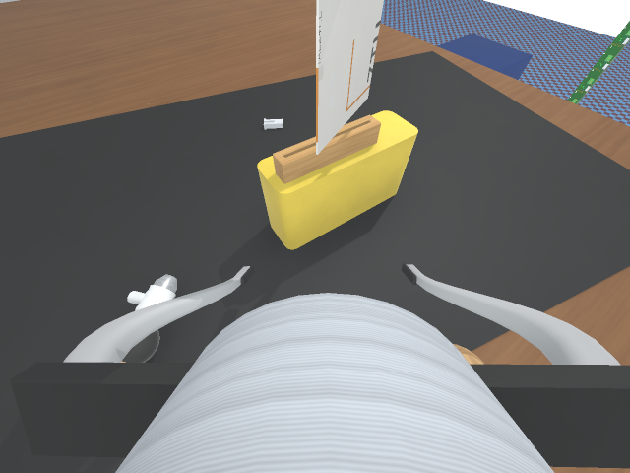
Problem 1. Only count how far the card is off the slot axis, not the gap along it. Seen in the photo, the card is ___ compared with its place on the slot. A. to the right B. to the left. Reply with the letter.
A
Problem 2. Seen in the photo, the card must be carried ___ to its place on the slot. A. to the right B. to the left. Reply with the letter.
B
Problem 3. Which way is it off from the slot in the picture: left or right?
Right
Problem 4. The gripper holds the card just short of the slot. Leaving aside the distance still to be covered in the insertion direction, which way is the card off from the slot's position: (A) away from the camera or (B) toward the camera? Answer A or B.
B
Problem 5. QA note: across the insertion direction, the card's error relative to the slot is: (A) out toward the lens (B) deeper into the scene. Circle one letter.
A
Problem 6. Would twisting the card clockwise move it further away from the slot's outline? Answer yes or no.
No
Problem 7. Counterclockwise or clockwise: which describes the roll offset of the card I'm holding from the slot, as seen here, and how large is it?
Counterclockwise, 27°.
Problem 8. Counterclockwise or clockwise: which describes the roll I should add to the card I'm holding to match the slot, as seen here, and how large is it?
Clockwise, 27°.
